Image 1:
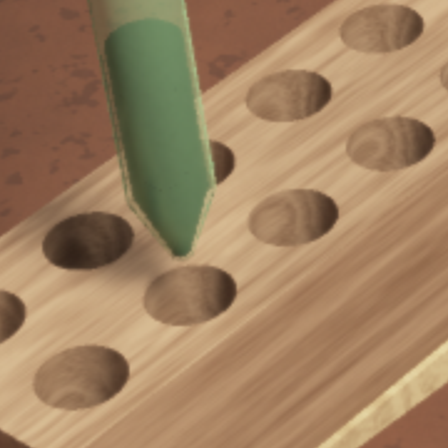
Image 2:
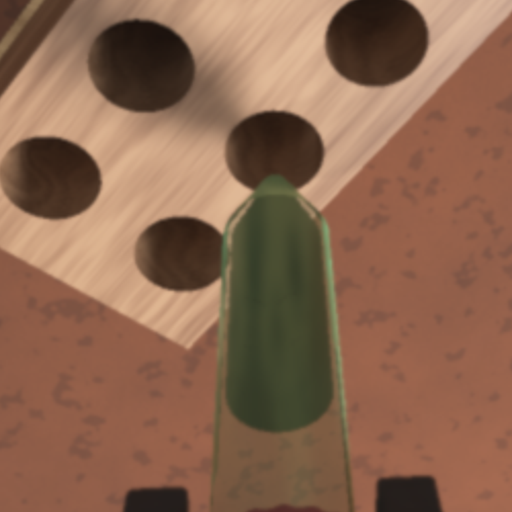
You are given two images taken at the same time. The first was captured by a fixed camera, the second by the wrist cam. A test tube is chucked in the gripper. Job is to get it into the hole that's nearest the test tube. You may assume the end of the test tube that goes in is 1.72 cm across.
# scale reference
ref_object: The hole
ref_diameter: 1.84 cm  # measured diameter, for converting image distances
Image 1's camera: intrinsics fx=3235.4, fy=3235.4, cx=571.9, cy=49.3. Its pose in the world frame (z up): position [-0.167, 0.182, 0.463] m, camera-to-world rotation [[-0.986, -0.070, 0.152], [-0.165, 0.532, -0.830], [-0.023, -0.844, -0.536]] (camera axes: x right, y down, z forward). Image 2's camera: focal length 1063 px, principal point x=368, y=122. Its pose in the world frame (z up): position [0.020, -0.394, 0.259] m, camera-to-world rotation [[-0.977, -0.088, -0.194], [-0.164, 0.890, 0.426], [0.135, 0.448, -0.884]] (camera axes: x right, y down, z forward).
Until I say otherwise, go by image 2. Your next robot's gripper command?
It's lined up and straight, so guide it straight in.
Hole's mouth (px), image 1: x=190, y=295
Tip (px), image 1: x=182, y=254
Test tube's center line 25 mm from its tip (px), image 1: x=163, y=151
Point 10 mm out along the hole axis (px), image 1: x=182, y=255
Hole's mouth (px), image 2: x=274, y=153
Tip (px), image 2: x=275, y=185
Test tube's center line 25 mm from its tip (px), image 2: x=277, y=274
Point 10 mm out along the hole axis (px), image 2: x=275, y=183
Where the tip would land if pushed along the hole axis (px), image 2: x=274, y=153
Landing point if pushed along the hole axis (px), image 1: x=190, y=295
